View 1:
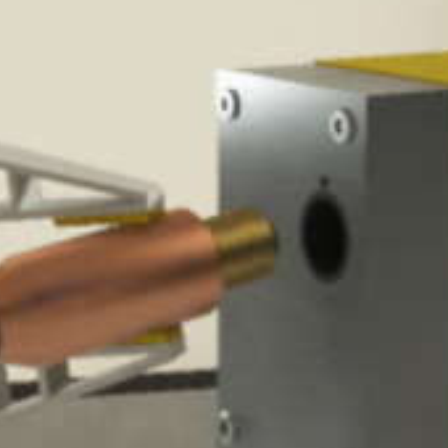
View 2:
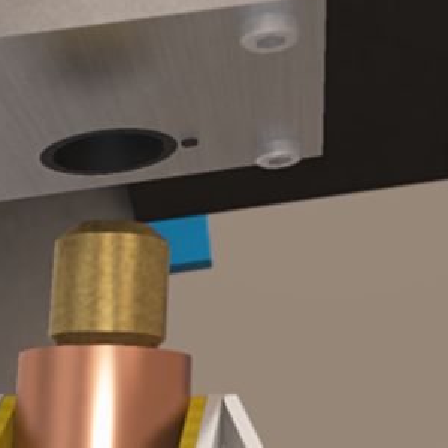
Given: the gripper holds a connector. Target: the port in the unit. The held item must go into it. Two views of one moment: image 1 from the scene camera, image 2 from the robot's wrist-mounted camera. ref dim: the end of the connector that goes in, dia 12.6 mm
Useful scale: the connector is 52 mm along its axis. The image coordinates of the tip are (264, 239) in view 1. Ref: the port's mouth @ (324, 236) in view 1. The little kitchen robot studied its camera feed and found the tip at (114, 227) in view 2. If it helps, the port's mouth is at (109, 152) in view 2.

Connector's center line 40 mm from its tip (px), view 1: (50, 304)
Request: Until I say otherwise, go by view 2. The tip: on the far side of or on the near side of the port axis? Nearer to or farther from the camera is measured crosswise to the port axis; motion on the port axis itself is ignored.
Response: Near side
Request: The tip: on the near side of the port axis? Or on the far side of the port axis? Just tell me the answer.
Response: Near side
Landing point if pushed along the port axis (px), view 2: (106, 144)
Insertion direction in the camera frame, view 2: [-0.15, -0.91, 0.38]
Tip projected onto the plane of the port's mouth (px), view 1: (315, 233)
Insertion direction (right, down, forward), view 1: [0.76, -0.02, 0.64]
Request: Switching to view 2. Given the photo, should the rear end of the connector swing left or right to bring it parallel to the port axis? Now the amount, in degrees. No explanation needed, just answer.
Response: Right, 8.3°
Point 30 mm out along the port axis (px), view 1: (165, 255)
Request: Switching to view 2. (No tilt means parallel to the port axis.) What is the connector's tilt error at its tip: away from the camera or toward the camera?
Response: The tip is off by 3.3° toward the camera.
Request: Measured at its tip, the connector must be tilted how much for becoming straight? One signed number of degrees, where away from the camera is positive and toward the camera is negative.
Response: +3.3°
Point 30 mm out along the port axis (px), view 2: (133, 416)
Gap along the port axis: 9.9 mm
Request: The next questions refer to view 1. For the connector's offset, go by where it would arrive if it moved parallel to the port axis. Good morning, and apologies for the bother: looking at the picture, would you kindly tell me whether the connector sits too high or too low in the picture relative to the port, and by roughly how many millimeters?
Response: Too high, by 0.7 mm
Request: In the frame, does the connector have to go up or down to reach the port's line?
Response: It has to go down in the frame.
